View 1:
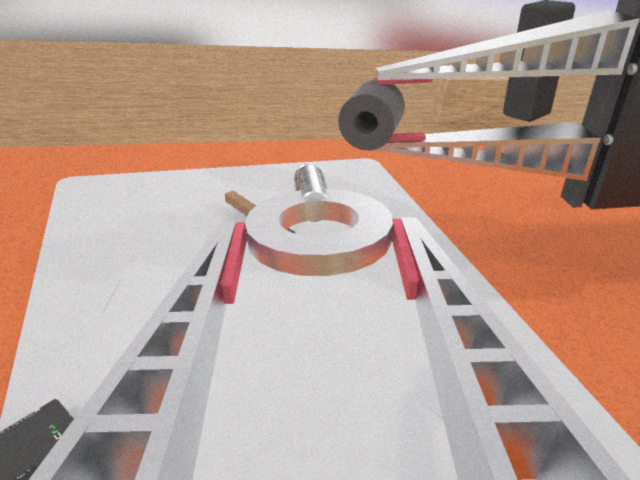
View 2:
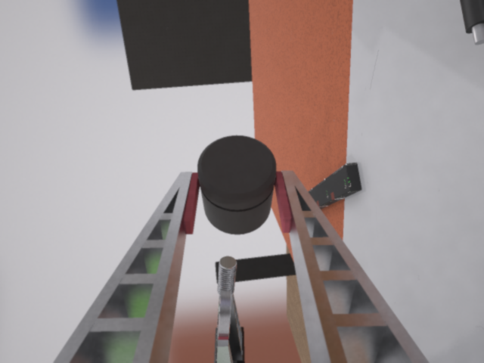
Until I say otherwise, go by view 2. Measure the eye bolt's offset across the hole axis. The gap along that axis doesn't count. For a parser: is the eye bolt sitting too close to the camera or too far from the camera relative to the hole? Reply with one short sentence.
It is too far from the camera.
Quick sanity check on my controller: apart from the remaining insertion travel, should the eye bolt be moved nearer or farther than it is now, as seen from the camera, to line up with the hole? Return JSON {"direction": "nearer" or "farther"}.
{"direction": "nearer"}
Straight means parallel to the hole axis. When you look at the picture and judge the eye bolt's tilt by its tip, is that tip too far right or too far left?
The tip is too far right.
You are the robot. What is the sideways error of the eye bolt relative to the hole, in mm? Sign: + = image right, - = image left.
-5.5 mm
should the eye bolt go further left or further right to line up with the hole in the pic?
further right
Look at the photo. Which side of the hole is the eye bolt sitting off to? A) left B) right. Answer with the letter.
A
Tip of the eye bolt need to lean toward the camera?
Yes
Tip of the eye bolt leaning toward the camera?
No
